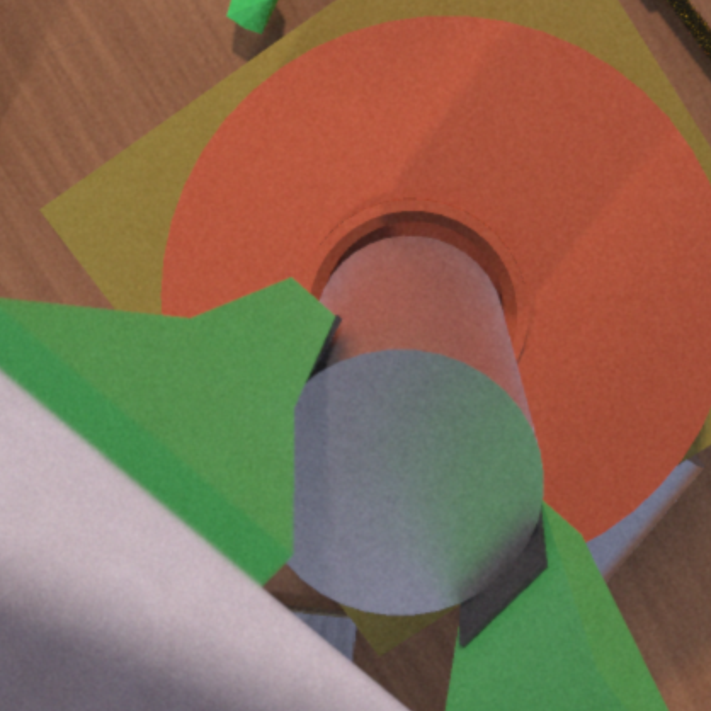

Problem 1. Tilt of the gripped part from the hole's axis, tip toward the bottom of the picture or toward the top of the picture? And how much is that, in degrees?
up, 3°
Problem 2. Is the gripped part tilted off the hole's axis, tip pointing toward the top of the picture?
yes
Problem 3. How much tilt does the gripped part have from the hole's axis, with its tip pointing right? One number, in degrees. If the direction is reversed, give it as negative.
-1
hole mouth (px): (413, 314)
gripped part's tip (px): (410, 327)
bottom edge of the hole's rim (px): (414, 403)
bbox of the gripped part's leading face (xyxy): [316, 236, 503, 416]
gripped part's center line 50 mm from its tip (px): (403, 445)
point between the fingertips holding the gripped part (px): (404, 442)
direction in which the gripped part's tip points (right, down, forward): [-0.05, -0.24, 0.97]
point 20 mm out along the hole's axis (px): (408, 341)
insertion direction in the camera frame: [-0.02, -0.19, 0.98]
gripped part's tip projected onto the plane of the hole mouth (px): (412, 315)
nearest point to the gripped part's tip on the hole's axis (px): (410, 327)
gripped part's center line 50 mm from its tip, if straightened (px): (392, 422)
